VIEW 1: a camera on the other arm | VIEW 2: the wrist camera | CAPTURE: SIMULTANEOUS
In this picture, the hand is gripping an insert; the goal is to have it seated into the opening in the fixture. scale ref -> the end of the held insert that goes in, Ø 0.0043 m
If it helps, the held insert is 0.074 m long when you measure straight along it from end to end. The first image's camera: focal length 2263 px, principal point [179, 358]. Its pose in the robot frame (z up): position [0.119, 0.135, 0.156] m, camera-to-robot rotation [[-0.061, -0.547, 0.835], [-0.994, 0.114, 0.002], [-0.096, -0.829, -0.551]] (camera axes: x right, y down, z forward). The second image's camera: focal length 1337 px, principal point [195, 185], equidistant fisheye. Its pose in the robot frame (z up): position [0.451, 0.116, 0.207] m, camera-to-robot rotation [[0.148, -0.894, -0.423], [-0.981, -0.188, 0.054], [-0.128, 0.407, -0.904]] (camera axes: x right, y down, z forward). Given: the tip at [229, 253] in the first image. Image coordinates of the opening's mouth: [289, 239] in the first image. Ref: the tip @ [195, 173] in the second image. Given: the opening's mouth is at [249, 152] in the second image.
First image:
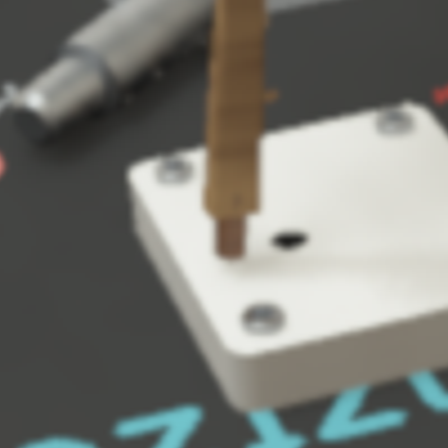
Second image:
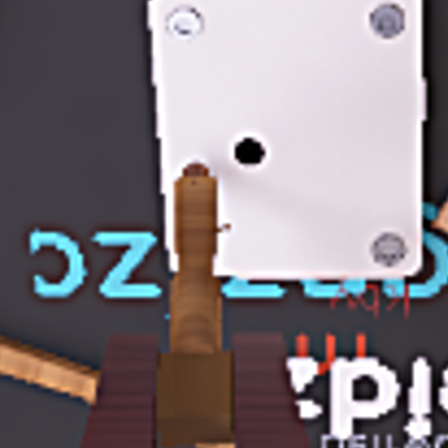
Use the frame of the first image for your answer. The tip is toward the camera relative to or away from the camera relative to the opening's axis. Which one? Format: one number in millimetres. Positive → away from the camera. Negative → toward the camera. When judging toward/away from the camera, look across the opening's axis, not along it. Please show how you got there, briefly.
The first image: tip at [229, 253], opening at [289, 239]
The second image: tip at [195, 173], opening at [249, 152]
Let g be the gap along the axis, d the offset away from the first image's camera, and s the offset to the right in the first image
s ≈ -7.7 mm
In the first image it looks -1.0 mm out along the axis: 0.86 g + 0.51 d + 0.01 s = -1.0
In the second image it looks 5.4 mm out along the axis: 0.4 g - 0.92 d = 5.4
Solving: g = 1.9 mm, d = -5.0 mm
So: -5.0

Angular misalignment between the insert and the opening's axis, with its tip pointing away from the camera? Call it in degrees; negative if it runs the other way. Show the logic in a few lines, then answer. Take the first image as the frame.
If it were straight, the insert would be seen about 59° from end-on
It's seen about 61° from end-on
Its rear end leans 61 - 59 = 2° away from the camera, so its tip points toward the camera
So: -2

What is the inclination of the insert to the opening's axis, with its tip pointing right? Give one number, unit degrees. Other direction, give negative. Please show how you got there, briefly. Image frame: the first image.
Tip at [229, 253]
30 mm back along its center line: [239, 30]
If it were straight, that would be at [207, 34]
The difference has a component of 31.9 px right
At about 8.51 px/mm, that's 31.9 / 8.51 = 3.7 mm
Its rear end leans asin(3.7 / 30) = 7° that way, so its tip points left
So: -7
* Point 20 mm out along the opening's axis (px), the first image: [278, 99]
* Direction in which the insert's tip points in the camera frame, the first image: [-0.03, 0.85, 0.53]
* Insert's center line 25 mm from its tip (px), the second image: [195, 241]
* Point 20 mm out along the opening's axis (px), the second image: [237, 203]
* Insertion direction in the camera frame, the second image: [0.13, -0.41, 0.90]
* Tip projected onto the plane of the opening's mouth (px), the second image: [197, 168]
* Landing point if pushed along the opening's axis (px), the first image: [230, 265]

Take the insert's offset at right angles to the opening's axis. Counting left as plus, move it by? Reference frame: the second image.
-7.4 mm
